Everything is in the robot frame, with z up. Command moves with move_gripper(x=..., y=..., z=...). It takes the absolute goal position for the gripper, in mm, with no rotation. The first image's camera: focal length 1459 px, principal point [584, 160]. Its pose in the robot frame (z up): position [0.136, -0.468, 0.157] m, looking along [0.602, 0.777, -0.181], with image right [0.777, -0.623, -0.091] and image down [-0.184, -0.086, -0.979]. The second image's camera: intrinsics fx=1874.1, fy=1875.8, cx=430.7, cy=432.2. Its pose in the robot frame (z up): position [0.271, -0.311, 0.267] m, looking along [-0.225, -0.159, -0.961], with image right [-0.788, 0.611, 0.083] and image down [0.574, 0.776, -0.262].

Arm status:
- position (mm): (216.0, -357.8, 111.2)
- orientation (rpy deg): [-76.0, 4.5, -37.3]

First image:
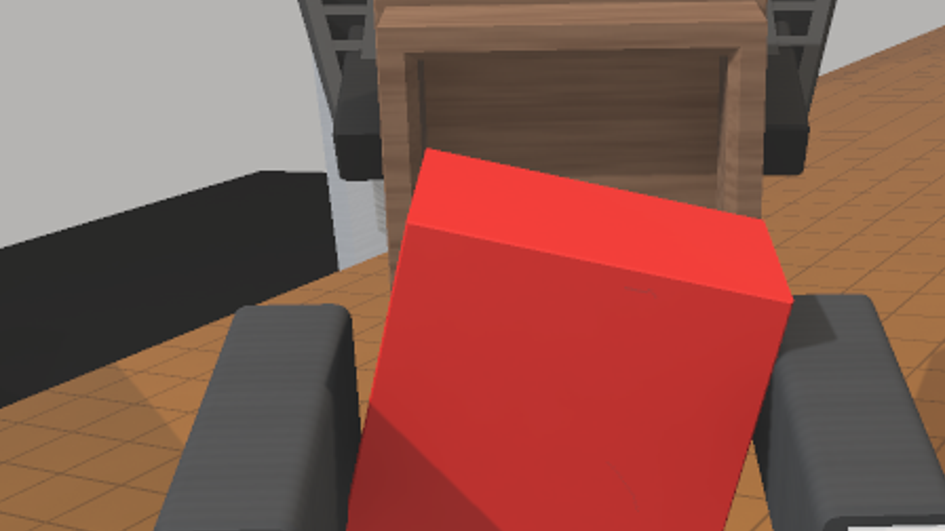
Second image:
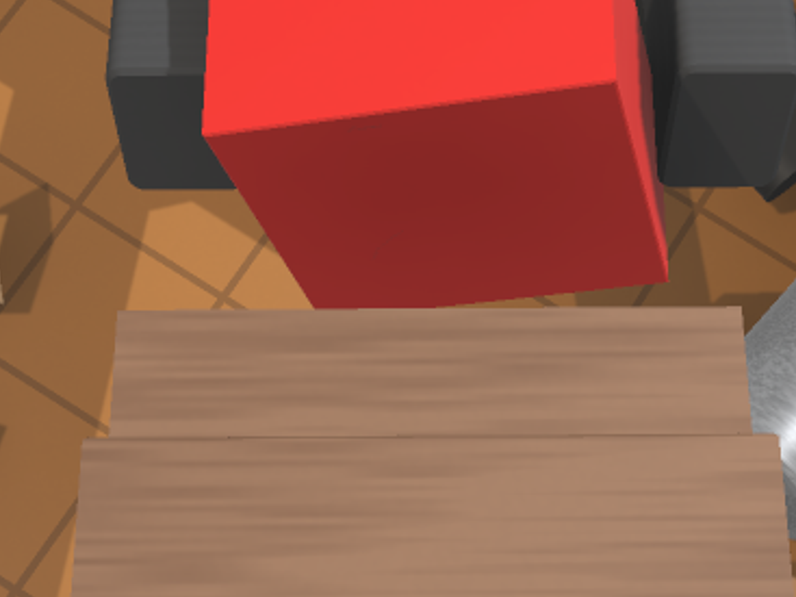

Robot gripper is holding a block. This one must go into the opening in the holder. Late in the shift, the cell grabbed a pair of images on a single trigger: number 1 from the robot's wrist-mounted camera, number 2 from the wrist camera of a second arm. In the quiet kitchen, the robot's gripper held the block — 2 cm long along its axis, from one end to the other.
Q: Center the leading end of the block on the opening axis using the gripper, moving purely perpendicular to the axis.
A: move_gripper(x=217.6, y=-360.0, z=116.1)

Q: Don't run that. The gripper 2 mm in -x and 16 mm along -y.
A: move_gripper(x=214.0, y=-373.8, z=111.2)
